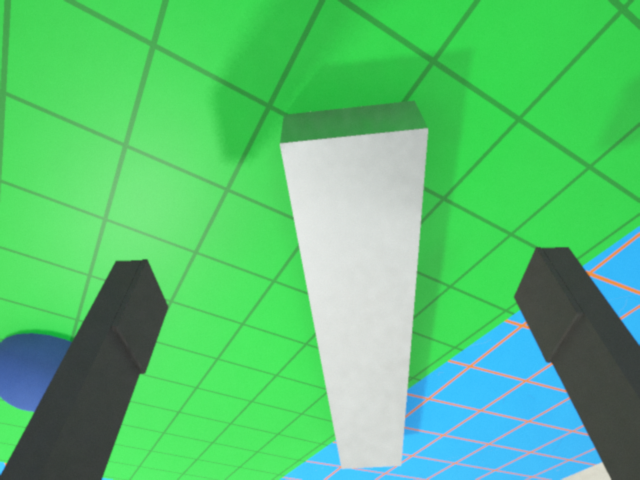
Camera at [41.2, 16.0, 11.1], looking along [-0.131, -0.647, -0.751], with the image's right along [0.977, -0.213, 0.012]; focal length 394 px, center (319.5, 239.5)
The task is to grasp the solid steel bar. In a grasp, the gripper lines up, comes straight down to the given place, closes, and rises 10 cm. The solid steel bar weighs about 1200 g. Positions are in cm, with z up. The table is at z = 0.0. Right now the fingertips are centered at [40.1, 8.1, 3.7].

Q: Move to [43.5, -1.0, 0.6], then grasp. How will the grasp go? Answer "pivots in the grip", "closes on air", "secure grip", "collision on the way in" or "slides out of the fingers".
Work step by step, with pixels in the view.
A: Open fingertips: [334, 352] and [547, 346]
Their height above the table: 0.6 cm
Way in: a finger hits the solid steel bar at [333, 384].
Answer: collision on the way in
